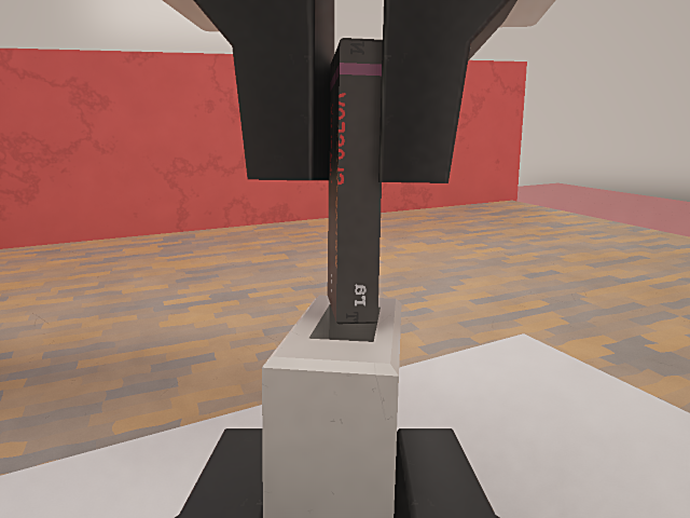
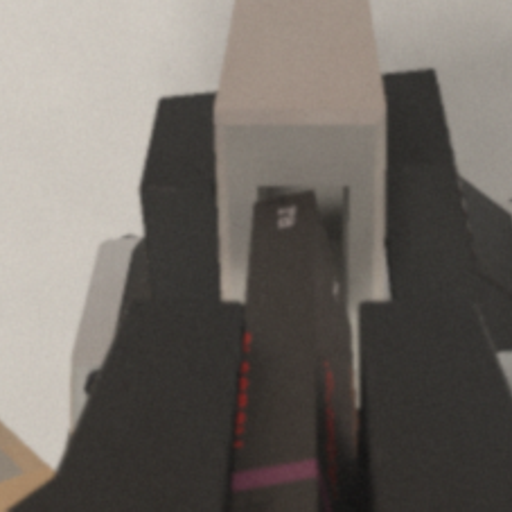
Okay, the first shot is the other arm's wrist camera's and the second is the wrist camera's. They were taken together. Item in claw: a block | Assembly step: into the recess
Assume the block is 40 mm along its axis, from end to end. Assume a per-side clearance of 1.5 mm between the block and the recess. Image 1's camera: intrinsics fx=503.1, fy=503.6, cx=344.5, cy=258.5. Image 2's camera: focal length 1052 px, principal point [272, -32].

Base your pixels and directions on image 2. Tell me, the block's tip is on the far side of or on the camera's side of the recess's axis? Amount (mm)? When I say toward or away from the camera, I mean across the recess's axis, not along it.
1.9 mm to the camera's side
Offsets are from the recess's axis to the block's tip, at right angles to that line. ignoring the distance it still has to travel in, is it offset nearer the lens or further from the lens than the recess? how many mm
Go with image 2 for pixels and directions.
nearer the lens, 1.9 mm
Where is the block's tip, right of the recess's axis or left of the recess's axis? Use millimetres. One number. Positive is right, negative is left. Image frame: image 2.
0.0
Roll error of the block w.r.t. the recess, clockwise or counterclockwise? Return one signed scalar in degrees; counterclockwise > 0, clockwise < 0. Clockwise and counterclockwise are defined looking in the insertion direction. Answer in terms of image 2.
+13
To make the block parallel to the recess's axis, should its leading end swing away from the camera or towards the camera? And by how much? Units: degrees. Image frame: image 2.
1° away
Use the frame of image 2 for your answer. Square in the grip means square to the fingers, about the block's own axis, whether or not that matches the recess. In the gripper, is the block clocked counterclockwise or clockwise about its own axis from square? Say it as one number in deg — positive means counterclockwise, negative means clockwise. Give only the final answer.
+13
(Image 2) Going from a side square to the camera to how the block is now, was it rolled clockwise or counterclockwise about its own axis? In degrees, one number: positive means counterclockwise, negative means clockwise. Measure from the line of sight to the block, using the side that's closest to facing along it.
+14
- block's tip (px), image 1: [350, 309]
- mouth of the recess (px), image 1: [348, 320]
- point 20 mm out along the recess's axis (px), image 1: [351, 194]
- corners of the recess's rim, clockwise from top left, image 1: [329, 304], [380, 306], [373, 342], [308, 338]
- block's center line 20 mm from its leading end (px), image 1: [352, 185]
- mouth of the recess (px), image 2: [304, 270]
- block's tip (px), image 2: [303, 263]
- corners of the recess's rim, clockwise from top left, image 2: [257, 186], [349, 186], [348, 350], [261, 350]
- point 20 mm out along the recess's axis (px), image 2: [303, 409]
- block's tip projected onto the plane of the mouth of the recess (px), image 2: [303, 255]
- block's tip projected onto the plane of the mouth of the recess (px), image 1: [350, 317]
